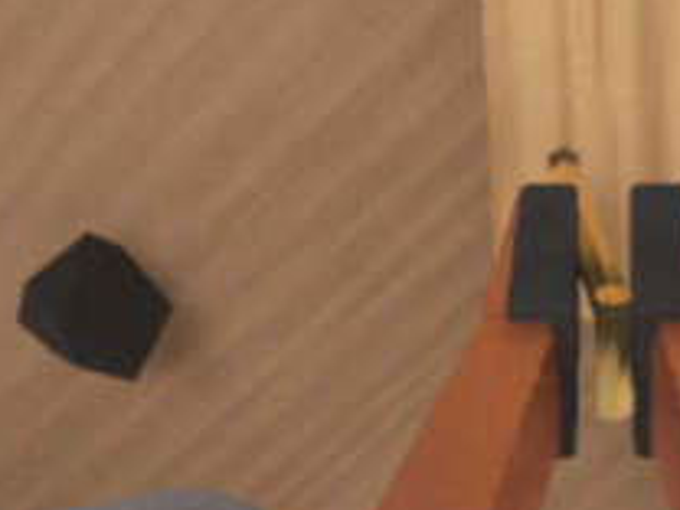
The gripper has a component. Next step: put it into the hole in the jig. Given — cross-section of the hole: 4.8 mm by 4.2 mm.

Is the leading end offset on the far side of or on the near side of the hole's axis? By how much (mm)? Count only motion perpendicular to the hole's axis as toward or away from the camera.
far side, 1 mm
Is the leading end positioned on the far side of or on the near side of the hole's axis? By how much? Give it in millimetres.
far side, 1 mm
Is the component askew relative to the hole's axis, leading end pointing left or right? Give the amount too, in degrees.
left, 10°
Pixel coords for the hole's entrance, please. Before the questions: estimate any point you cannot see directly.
(564, 165)
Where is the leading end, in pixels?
(563, 176)
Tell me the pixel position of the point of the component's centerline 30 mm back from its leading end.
(605, 290)
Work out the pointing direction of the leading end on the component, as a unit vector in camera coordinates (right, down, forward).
[-0.17, -0.43, 0.89]
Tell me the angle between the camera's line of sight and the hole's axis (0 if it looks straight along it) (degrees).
25°
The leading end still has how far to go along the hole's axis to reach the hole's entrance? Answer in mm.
2 mm
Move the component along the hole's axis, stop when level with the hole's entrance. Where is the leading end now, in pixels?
(563, 168)
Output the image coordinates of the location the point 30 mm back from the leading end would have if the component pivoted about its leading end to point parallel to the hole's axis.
(556, 293)
